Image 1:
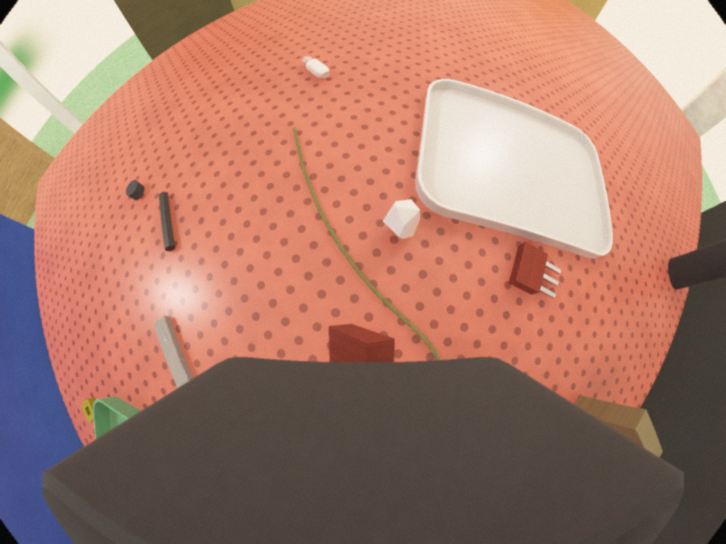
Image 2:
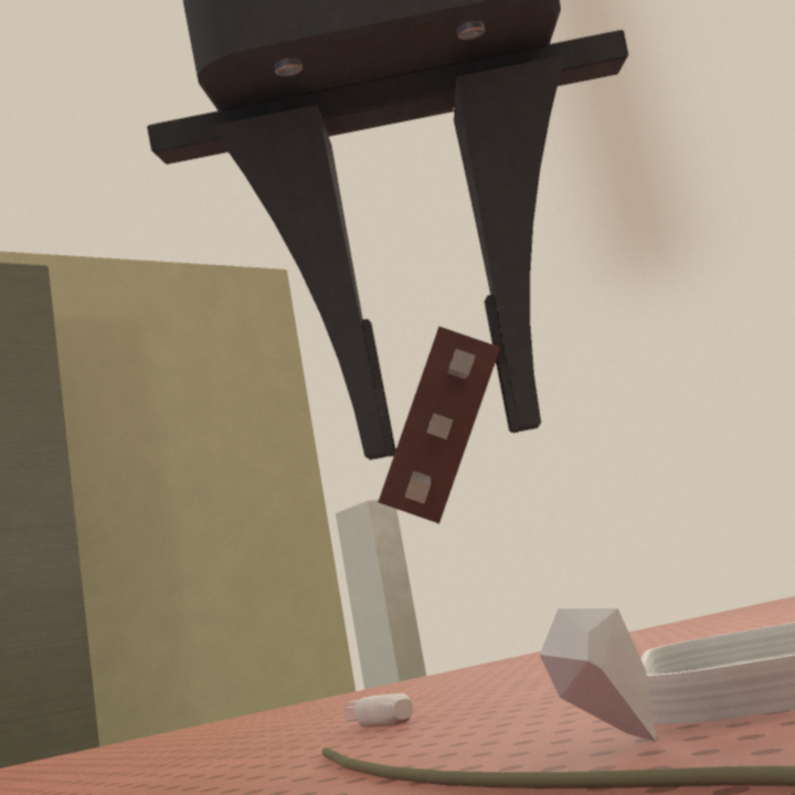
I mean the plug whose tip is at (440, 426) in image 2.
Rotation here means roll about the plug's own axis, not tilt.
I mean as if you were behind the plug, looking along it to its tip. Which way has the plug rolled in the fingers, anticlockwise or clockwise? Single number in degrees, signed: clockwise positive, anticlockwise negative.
-30.0

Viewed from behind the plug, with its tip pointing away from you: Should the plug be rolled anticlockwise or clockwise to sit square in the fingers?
clockwise

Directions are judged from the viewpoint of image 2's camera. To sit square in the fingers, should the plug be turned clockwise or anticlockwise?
anticlockwise

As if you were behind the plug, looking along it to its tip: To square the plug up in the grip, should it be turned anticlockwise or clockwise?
clockwise
